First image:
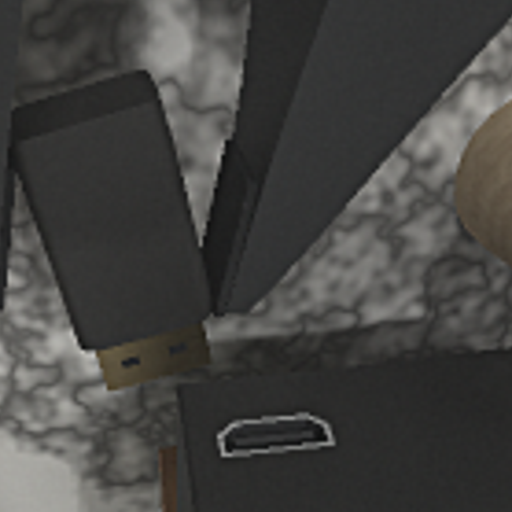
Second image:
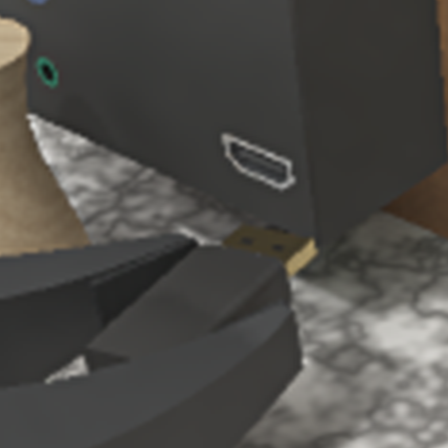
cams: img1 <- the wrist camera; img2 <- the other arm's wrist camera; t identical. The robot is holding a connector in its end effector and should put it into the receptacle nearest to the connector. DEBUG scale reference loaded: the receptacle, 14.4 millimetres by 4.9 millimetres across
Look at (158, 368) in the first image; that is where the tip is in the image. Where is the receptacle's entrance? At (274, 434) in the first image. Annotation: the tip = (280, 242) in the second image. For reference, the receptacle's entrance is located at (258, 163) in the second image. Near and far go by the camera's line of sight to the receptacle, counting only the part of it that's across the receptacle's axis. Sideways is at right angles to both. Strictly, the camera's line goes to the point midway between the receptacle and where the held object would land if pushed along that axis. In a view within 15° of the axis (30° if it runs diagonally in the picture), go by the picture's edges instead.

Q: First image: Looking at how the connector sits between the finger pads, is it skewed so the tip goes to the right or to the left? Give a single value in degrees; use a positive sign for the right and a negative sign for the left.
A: +22
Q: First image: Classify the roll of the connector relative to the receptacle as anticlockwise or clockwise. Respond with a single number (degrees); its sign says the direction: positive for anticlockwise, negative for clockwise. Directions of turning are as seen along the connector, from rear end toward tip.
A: +5
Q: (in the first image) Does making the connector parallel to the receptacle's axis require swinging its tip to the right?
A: No
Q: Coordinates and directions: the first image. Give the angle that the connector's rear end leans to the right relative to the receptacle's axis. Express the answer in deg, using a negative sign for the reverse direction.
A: -10
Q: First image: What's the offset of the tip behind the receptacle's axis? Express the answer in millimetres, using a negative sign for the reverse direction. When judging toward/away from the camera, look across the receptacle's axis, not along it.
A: +0.8
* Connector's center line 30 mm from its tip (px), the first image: (101, 174)
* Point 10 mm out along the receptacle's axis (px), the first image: (279, 381)
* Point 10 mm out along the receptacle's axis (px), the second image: (215, 190)
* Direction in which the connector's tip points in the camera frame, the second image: [0.51, -0.48, 0.72]
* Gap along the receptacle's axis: 11.3 mm
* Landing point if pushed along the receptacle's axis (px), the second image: (328, 210)
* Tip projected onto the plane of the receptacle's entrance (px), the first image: (159, 427)
